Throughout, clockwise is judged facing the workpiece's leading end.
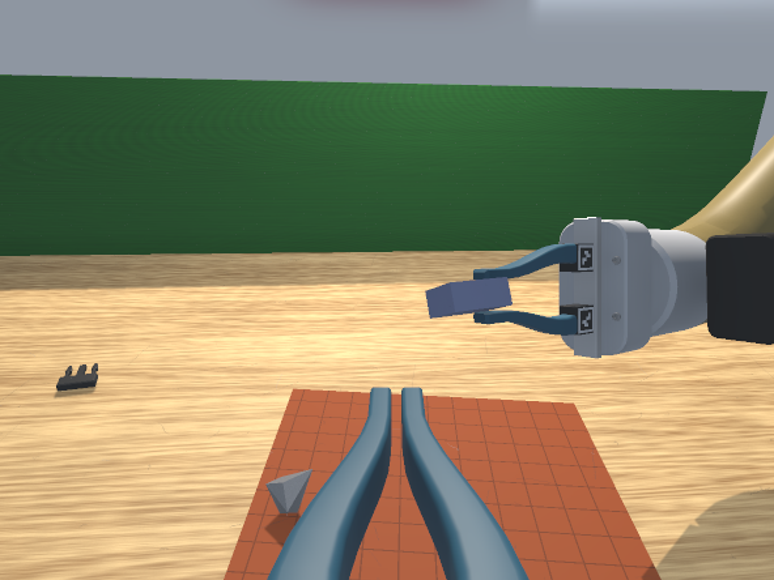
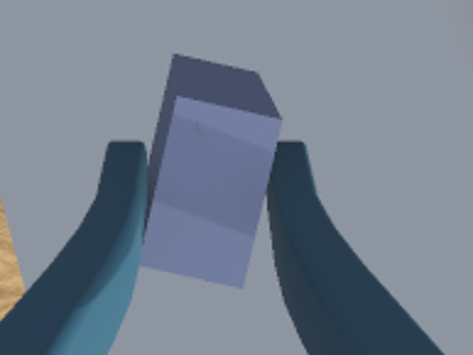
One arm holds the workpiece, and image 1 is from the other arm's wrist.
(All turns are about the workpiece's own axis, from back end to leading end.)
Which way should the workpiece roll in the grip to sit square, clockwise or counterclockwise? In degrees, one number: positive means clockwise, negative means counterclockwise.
+13
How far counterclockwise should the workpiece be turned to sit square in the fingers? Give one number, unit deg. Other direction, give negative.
-13
